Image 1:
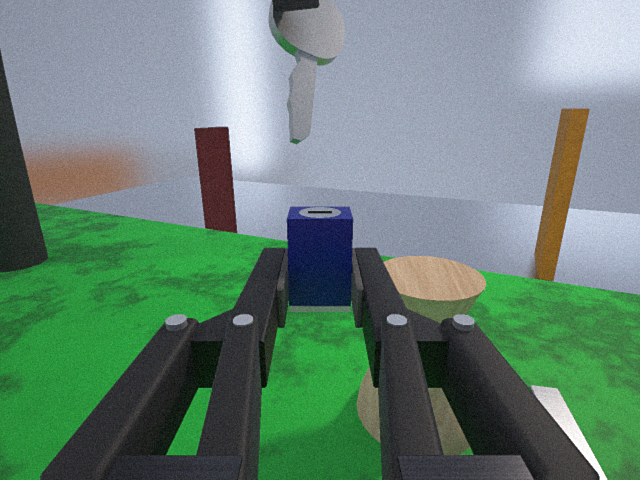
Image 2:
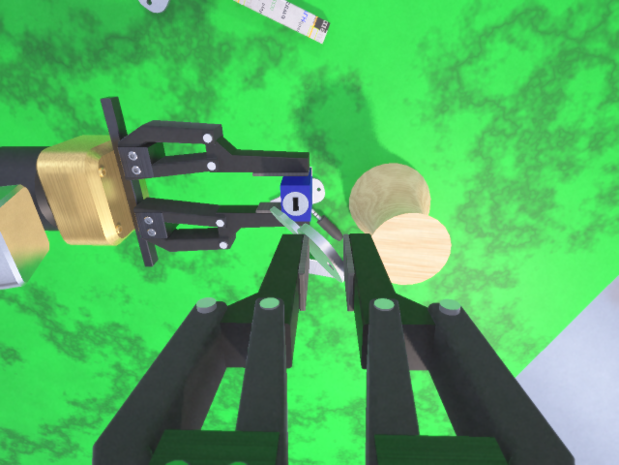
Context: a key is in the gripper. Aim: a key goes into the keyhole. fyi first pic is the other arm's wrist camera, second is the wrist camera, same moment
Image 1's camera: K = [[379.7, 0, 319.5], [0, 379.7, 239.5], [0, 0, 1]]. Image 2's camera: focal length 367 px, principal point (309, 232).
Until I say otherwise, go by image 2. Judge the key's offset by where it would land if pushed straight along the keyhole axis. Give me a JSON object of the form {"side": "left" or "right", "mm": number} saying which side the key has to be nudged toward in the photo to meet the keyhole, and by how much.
{"side": "right", "mm": 10.3}

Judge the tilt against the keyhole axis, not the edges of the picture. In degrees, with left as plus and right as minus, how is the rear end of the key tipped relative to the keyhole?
-34°

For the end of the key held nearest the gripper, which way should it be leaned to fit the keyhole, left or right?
left

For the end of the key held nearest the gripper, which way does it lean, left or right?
right

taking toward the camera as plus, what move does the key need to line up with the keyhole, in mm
-4.5 mm

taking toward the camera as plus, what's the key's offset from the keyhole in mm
+4.5 mm

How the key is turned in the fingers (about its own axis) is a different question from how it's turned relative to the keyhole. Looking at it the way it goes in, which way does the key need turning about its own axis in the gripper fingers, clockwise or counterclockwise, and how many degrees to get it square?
25° clockwise

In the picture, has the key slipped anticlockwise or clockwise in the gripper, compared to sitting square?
anticlockwise

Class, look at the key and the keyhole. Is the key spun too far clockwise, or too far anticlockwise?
anticlockwise
